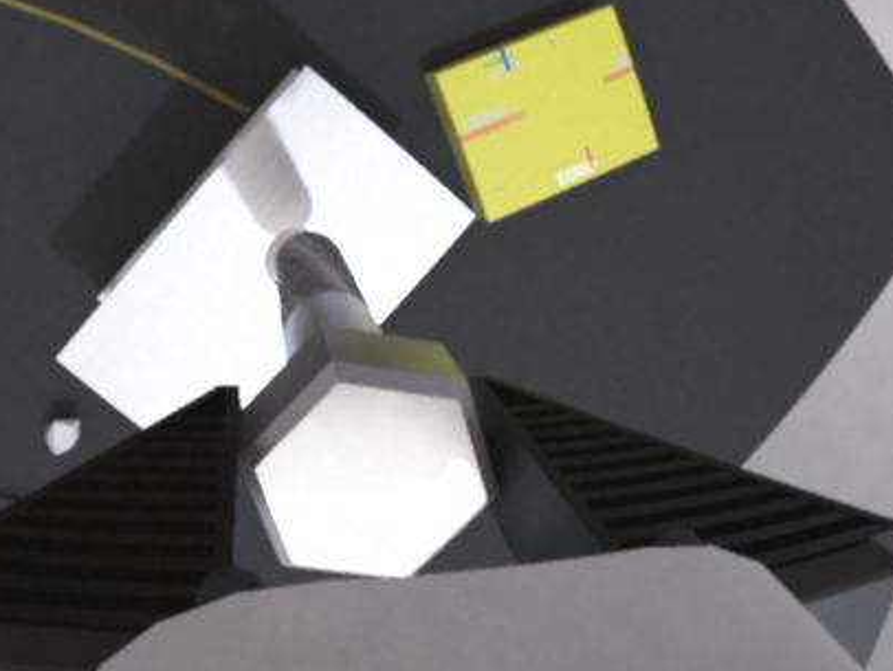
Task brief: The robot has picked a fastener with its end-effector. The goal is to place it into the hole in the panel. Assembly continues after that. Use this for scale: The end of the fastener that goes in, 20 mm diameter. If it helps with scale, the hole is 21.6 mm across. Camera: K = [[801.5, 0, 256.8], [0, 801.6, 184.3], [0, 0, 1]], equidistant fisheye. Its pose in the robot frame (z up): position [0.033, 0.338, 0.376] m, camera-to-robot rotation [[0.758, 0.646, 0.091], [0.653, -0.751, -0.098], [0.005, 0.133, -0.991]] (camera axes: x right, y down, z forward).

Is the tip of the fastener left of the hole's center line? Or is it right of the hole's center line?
Right

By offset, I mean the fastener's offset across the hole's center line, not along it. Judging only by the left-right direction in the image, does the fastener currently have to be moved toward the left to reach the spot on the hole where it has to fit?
Yes

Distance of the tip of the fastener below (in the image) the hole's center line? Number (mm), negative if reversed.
-6.4

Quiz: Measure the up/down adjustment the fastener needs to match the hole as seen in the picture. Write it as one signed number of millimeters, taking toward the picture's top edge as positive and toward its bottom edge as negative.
-6.4 mm

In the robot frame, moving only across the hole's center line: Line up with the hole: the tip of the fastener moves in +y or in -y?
-y

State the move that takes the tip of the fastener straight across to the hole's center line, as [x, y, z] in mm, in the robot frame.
[3.1, -5.9, 0.0]

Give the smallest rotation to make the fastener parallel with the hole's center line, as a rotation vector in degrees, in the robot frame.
[0, 0, 0]
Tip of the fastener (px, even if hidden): x=309, y=264
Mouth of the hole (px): x=297, y=261
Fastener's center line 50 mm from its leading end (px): x=325, y=317
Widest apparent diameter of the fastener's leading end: 65 px
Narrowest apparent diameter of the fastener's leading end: 62 px
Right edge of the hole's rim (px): x=331, y=260
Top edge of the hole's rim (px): x=297, y=228
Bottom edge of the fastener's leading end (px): x=309, y=295
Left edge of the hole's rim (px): x=263, y=261
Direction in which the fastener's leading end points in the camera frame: [0.00, -0.13, 0.99]
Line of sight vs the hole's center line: 13°
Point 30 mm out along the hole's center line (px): x=303, y=285

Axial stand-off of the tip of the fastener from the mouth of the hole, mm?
Unclear from nearly end-on: about 12 to 39 mm. A look from the side would help.
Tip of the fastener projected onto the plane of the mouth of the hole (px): x=302, y=241
